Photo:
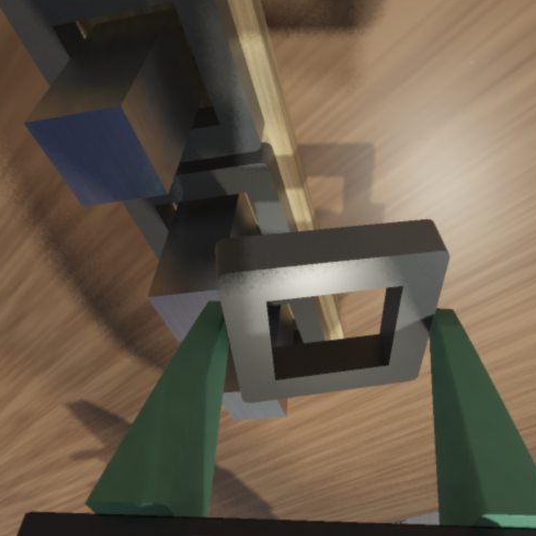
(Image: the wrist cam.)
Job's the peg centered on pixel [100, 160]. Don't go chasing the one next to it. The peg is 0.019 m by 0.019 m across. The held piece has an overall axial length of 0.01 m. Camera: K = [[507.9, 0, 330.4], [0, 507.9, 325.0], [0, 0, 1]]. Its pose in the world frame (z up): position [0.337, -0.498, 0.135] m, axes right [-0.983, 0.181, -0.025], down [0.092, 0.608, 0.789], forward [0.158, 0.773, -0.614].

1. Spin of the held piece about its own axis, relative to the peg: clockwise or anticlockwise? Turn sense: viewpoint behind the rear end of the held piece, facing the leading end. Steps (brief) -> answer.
Across its leading end, its midline runs from (229, 314) to (419, 292)
Matched to the peg, that would run from (233, 327) to (420, 279)
So it's rolled about 12° clockwise
Answer: Clockwise
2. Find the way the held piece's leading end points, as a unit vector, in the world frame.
[0.20, -0.01, -0.98]
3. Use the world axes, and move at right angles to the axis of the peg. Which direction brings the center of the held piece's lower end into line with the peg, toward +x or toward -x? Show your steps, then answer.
Move to the right ≈ -51.1 mm, along [-0.87, 0.48, 0.00]
Move away from the viewer ≈ -16.7 mm, along [0.48, 0.87, 0.00]
x: -51.1 × -0.87 + -16.7 × 0.48 = 36.4 mm
Answer: +x
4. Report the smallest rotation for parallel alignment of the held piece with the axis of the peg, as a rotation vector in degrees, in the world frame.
[0, 11, 0]
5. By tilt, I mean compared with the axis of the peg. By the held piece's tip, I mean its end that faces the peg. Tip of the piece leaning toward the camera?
No
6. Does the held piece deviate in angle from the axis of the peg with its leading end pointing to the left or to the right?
Left
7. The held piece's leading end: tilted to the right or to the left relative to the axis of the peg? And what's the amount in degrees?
10 degrees left
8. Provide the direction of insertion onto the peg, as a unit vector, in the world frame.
[0.00, 0.00, -1.00]
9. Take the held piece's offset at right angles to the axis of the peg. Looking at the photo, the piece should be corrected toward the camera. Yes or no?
Yes
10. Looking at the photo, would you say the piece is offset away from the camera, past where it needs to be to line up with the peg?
Yes
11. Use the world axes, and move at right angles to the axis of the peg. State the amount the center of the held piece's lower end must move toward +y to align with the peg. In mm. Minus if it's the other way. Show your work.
Move to the right ≈ -51.1 mm, along [-0.87, 0.48, 0.00]
Move away from the viewer ≈ -16.7 mm, along [0.48, 0.87, 0.00]
y: -51.1 × 0.48 + -16.7 × 0.87 = -39.1 mm
Answer: -39.1
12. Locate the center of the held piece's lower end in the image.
(326, 303)
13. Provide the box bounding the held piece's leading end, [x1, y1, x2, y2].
[213, 216, 436, 371]
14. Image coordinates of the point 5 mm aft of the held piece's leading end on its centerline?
(330, 319)
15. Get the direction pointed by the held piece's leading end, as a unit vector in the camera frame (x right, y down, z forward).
[-0.17, -0.76, 0.63]
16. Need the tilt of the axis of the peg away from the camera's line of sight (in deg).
41
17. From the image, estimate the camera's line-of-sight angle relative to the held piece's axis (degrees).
49
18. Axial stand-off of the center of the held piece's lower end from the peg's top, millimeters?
7.3 mm
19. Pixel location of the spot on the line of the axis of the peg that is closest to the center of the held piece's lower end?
(87, 184)
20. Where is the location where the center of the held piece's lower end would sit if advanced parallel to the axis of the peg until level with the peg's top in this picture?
(327, 280)
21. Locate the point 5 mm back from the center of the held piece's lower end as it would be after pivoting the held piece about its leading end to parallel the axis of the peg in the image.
(325, 320)
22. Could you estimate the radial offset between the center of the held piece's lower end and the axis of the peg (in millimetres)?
53.8
